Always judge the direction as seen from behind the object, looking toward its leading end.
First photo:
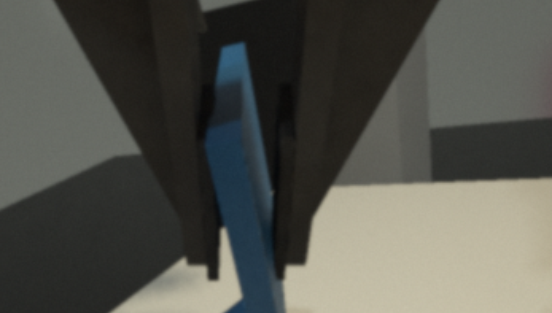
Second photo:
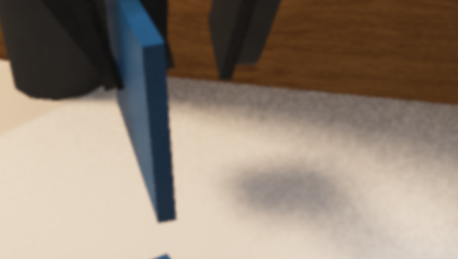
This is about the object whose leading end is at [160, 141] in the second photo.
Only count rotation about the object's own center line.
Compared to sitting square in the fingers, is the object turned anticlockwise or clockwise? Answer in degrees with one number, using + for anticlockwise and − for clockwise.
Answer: 11
